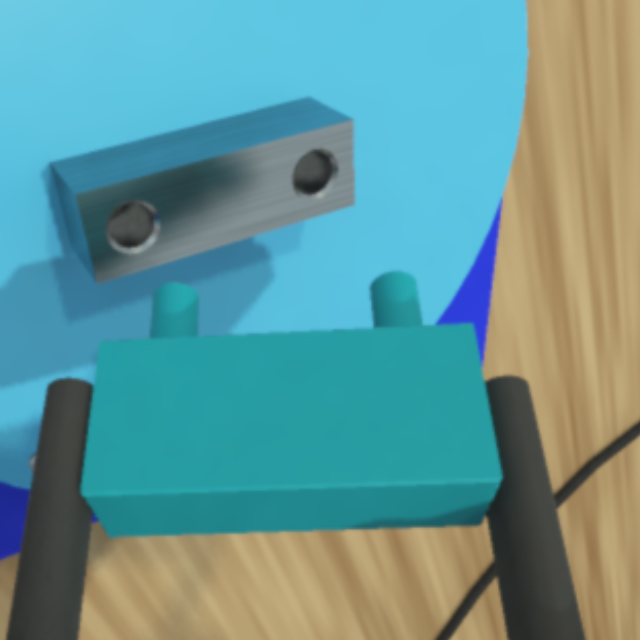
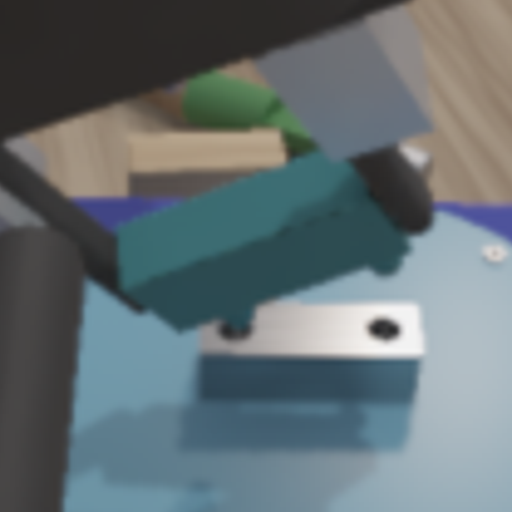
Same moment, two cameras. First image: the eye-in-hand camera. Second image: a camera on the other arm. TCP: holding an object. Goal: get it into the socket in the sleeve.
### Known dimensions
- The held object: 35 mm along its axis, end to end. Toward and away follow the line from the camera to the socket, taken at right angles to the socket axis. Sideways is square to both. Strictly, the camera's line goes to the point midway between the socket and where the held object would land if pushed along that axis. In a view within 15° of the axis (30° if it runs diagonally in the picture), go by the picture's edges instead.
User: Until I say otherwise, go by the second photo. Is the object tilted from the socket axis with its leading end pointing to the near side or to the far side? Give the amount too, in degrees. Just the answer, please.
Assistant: far side, 24°
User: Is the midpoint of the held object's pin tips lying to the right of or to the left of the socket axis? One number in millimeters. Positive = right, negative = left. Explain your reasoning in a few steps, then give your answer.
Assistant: Leading end at (314, 289), socket at (310, 328)
Gap along the axis ≈ 17.9 mm
Pushed straight in, it lands at (310, 353)
Its miss has a component of 2.0 px right
Scale that way ≈ 4.84 px/mm
Offset = 2.0 / 4.84 = 0.4 mm
Answer: +0.4
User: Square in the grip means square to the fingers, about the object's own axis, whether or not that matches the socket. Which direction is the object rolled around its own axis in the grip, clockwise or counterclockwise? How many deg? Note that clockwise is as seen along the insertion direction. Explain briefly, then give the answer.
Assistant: Across its leading end, its midline runs from (228, 319) to (403, 258)
Square in the fingers, that would run from (228, 313) to (404, 264)
So it's rolled about 4° counterclockwise
Answer: counterclockwise, 4°
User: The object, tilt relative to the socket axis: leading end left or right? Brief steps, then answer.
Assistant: Leading end at (314, 289)
30 mm back along its center line: (249, 225)
If it were straight, that would be at (322, 169)
The difference has a component of 69.1 px left
At about 5.59 px/mm, that's 69.1 / 5.59 = 12.4 mm
Its tail end leans asin(12.4 / 30) = 24° that way, so its leading end points right
Answer: right
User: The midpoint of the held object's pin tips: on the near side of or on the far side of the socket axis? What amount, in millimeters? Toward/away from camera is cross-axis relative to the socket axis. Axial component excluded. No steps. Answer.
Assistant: near side, 7.1 mm
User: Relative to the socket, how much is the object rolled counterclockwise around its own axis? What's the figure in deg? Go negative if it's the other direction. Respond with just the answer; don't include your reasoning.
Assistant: +4
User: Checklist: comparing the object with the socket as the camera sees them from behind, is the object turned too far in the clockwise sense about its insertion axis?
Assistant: No
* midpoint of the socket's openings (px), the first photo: (227, 200)
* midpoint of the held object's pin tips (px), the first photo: (283, 289)
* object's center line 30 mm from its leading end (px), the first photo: (289, 476)
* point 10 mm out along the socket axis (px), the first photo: (256, 223)
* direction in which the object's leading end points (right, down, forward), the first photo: [0.00, -0.85, 0.53]
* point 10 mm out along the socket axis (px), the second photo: (312, 293)
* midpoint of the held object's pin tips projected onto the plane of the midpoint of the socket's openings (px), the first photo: (231, 241)
